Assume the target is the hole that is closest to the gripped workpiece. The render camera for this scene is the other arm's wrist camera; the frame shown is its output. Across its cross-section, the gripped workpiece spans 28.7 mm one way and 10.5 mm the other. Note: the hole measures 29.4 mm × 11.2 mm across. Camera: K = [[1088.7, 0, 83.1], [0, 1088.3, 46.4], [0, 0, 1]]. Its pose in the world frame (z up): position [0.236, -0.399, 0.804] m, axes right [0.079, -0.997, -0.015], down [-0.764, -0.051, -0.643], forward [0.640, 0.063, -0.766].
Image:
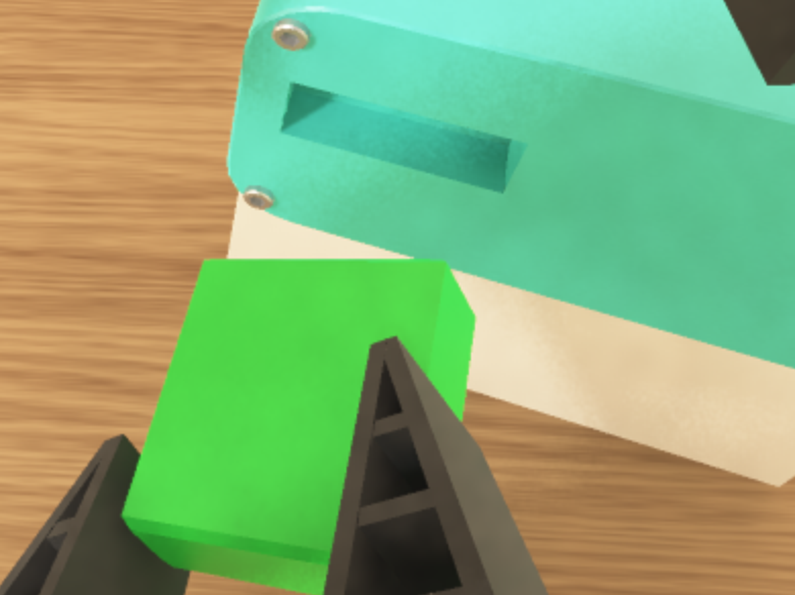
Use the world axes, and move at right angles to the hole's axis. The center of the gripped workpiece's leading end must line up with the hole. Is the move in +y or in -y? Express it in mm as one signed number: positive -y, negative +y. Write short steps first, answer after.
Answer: Move right ≈ 3.4 mm, along [-0.26, -0.96, 0.06]
Move away from the camera ≈ 3.4 mm, along [-0.02, -0.06, -1.00]
y: 3.4 × -0.96 + 3.4 × -0.06 = -3.5 mm
=> 3.5
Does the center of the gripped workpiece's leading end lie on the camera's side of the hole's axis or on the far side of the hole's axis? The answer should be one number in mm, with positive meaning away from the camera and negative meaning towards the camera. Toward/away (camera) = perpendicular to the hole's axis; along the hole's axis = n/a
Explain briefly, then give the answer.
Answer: Leading end at x=335, y=280, hole at x=397, y=137
Gap along the axis ≈ 24.5 mm
Pushed straight in, it lands at x=373, y=116
Its miss has a component of 16.2 px towards the camera
Scale that way ≈ 4.83 px/mm
Offset = 16.2 / 4.83 = 3.4 mm
=> -3.4
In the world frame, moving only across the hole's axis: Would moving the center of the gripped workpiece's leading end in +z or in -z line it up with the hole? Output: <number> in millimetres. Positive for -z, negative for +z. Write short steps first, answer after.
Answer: Move right ≈ 3.4 mm, along [-0.26, -0.96, 0.06]
Move away from the camera ≈ 3.4 mm, along [-0.02, -0.06, -1.00]
z: 3.4 × 0.06 + 3.4 × -1.0 = -3.2 mm
=> 3.2
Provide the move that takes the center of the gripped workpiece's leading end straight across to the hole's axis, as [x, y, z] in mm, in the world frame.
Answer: [-0.9, -3.5, -3.1]
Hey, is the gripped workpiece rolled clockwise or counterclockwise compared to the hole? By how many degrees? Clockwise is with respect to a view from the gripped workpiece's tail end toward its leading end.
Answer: 30° counterclockwise
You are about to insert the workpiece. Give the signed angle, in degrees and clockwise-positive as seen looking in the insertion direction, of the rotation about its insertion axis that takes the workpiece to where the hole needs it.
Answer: +30°
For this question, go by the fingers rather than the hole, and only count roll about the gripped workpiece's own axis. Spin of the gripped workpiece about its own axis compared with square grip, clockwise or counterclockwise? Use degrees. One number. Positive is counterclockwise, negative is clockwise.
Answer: -14
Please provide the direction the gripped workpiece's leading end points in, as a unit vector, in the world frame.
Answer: [0.96, -0.26, 0.00]
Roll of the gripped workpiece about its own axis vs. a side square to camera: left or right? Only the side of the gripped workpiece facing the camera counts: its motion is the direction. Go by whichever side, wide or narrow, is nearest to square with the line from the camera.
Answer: Left
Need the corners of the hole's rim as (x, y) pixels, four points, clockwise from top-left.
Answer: x=290, y=81, x=528, y=143, x=502, y=193, x=279, y=132
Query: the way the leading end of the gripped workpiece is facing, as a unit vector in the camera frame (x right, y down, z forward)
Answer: [0.34, -0.72, 0.60]
